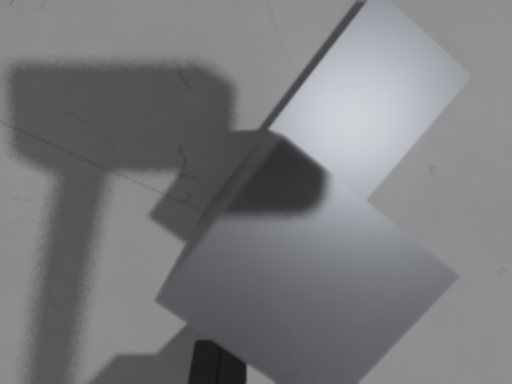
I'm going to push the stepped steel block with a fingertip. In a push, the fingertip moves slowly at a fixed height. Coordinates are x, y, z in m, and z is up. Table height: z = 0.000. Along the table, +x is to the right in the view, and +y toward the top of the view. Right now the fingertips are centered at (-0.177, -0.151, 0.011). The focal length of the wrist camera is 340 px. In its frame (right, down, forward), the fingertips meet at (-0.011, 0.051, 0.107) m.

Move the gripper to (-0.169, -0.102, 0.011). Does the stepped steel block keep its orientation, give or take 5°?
No

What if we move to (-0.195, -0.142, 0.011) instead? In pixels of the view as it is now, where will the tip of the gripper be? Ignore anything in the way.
(163, 329)

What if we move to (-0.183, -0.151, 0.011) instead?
(202, 354)

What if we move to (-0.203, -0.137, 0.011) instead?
(134, 313)

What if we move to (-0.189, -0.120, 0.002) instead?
(185, 249)
